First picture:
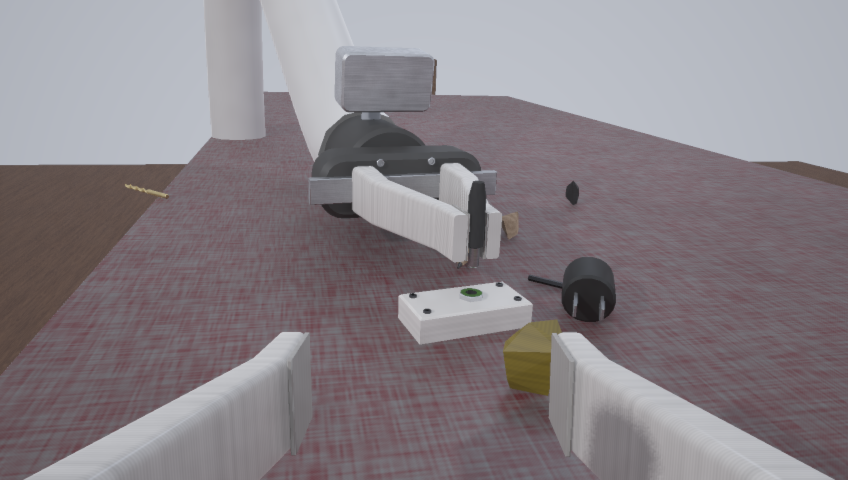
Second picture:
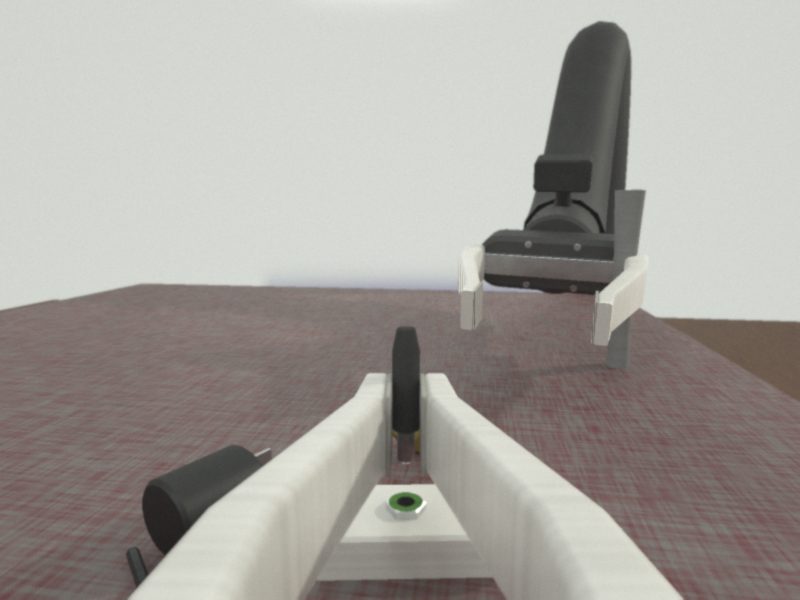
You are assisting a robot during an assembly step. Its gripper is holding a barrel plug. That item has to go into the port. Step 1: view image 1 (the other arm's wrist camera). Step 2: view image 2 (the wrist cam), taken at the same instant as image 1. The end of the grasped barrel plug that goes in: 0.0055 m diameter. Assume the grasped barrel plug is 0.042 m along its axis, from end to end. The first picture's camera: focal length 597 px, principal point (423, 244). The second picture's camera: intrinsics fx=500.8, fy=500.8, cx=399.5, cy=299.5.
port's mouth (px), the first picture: (471, 292)
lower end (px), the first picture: (473, 266)
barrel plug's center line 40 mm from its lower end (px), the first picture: (478, 186)
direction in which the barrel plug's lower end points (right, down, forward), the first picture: [-0.03, 0.95, 0.32]
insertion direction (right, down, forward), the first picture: [-0.03, 0.95, 0.32]
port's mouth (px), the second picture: (405, 501)
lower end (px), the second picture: (405, 460)
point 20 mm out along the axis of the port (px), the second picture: (405, 442)
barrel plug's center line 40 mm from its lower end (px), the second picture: (406, 335)
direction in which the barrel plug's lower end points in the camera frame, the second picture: [0.00, 0.99, 0.17]
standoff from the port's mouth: 13.7 mm
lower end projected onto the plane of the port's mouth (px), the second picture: (405, 501)
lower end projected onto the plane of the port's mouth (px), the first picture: (471, 292)

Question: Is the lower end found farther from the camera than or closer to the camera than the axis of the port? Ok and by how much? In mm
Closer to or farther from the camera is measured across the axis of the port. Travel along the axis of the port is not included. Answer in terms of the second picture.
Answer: farther, 0.1 mm

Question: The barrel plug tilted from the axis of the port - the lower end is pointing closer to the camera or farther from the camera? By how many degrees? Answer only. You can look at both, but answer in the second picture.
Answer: 0°
